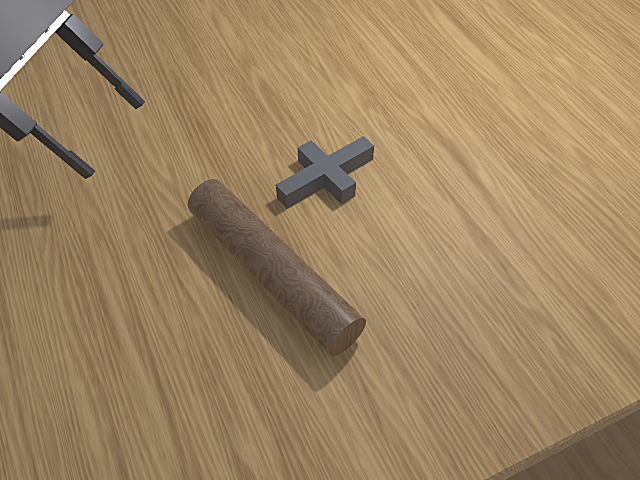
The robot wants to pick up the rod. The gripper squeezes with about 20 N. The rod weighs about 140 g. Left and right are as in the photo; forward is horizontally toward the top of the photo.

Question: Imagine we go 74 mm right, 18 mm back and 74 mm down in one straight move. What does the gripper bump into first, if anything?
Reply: Nothing
